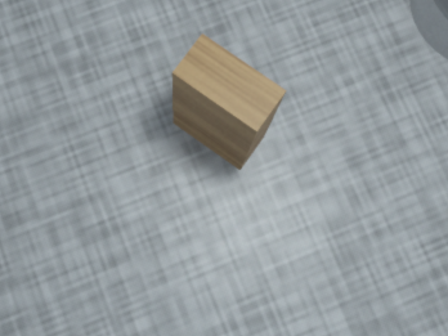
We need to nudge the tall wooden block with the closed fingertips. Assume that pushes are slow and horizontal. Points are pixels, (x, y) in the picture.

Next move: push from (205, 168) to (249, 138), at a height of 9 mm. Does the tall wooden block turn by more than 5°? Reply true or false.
true
